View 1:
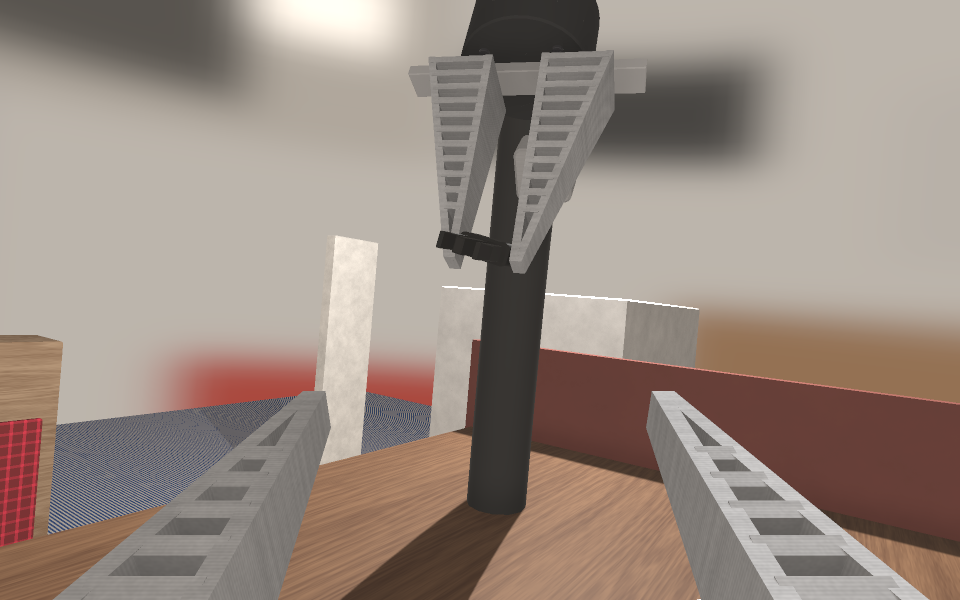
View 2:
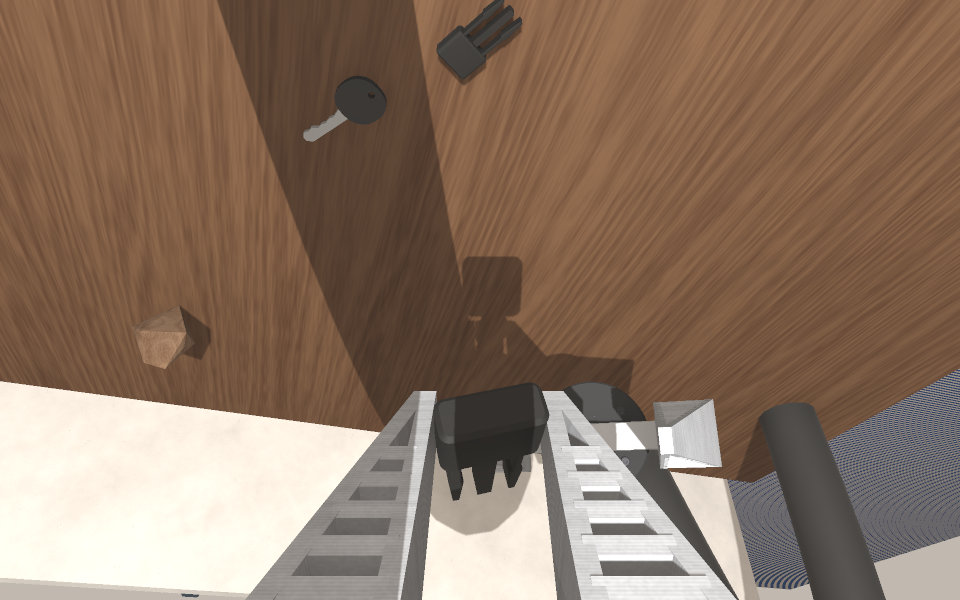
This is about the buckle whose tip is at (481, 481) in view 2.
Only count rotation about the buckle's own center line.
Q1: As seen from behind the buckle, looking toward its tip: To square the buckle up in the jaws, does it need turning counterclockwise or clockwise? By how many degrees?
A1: clockwise, 14°
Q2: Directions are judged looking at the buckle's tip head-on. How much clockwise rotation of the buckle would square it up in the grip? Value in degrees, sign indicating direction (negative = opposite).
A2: -14
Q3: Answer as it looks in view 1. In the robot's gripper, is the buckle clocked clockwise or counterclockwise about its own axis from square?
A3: clockwise
